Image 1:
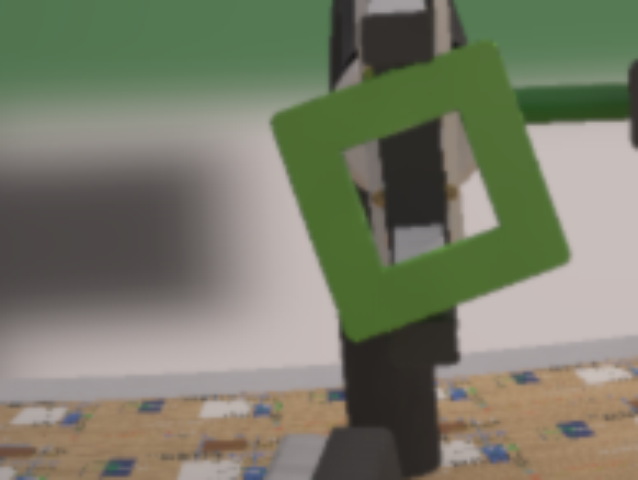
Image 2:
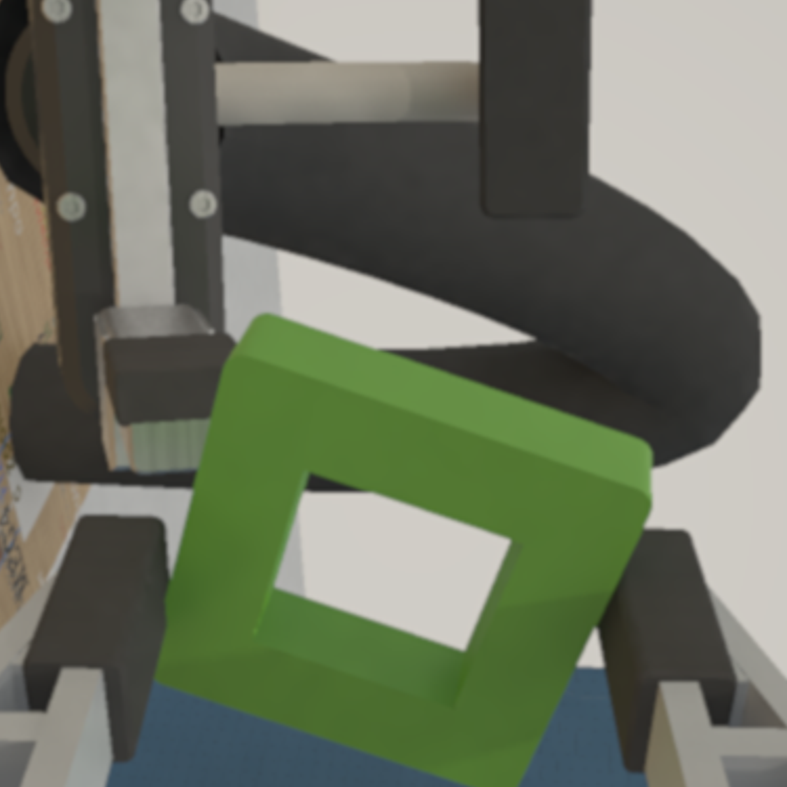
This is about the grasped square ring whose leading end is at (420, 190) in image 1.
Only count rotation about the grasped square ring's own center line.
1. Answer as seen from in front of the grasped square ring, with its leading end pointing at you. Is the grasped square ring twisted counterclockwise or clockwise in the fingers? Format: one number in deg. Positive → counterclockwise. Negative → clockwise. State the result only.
15

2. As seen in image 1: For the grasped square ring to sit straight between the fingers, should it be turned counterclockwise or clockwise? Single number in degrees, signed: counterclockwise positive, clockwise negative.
-15

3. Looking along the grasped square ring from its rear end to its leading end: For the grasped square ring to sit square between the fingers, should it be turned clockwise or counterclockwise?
Counterclockwise

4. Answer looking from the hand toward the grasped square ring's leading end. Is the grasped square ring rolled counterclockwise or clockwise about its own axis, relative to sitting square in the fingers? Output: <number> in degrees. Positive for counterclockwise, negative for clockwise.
-15
